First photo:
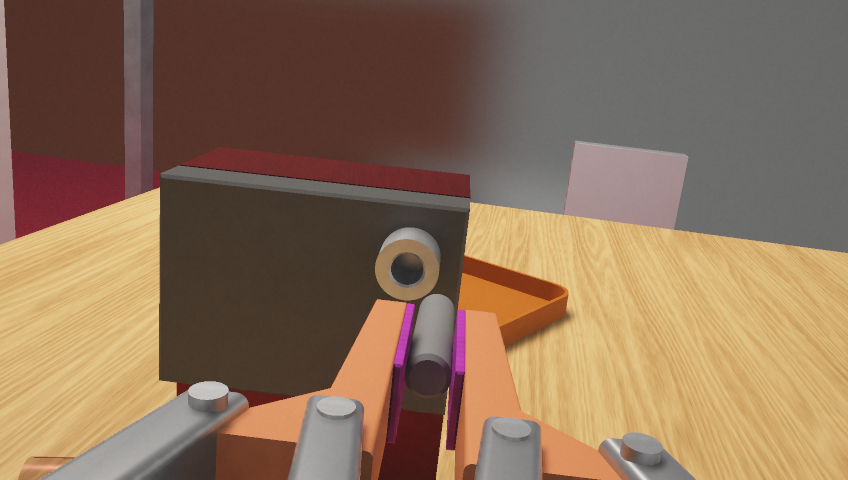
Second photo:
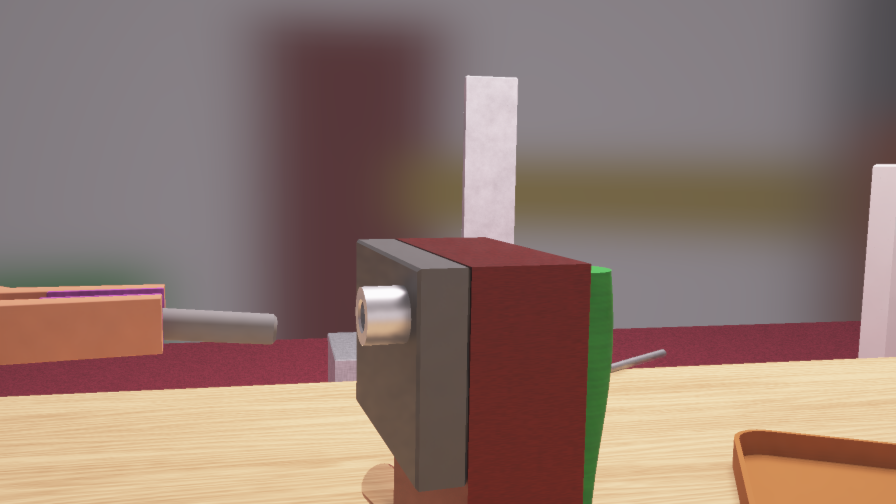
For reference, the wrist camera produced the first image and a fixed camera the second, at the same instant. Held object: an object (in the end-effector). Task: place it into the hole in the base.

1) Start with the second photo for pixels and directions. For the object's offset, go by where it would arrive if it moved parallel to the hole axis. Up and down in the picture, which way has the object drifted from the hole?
Down
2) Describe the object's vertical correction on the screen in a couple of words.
Move it up
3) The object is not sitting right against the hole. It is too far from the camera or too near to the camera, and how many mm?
Too near to the camera, by 8.1 mm.
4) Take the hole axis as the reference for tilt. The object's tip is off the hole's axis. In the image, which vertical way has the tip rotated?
Down
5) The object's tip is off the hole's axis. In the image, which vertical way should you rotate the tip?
Up
